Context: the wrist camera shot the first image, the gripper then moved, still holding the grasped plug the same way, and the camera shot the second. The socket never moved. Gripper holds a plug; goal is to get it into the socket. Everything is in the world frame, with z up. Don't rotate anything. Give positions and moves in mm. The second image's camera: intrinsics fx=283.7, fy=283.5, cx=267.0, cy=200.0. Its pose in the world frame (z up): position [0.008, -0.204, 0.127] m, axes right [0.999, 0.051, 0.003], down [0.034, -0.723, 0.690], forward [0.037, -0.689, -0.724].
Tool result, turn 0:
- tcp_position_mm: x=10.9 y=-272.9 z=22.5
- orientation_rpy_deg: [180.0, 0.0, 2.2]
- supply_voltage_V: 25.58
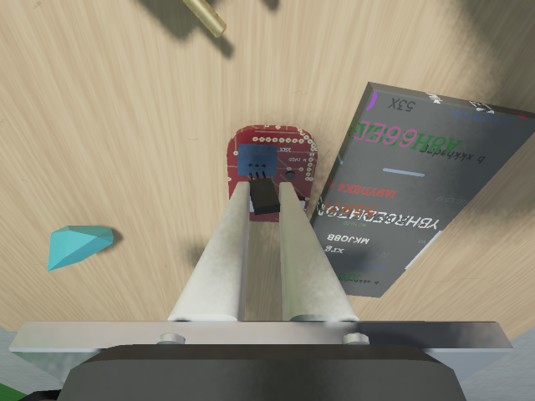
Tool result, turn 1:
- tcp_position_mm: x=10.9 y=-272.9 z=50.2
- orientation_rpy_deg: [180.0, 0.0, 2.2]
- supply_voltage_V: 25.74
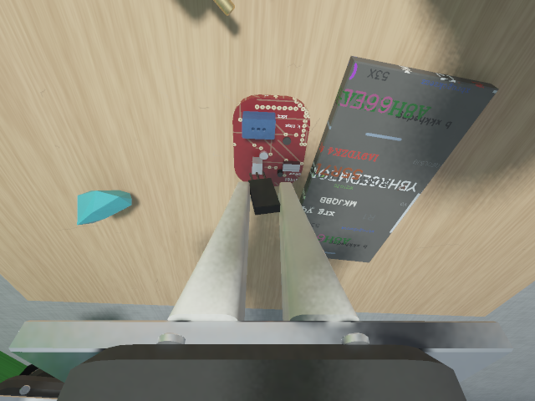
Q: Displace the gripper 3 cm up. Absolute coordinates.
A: x=10.9 y=-272.9 z=80.2
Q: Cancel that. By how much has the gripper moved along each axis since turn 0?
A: x=0.0 y=0.0 z=27.7
